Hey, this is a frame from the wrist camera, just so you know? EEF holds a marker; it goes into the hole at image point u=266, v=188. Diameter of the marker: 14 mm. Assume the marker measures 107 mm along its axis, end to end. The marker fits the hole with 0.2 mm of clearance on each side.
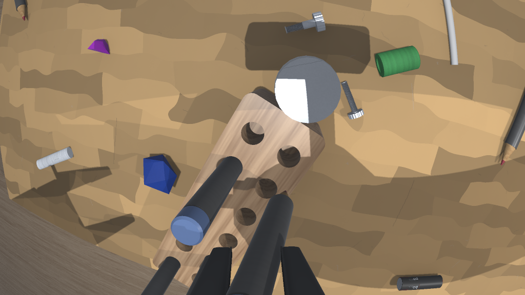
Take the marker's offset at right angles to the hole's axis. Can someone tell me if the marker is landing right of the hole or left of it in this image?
It's landing right of it.
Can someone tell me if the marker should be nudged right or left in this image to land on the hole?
It should be nudged left.
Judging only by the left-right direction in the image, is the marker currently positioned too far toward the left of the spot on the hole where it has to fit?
No
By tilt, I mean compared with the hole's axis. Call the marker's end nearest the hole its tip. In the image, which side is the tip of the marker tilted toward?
Right
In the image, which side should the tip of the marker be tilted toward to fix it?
Left
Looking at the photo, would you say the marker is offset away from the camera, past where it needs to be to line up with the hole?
No
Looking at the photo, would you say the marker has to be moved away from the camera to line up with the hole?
Yes
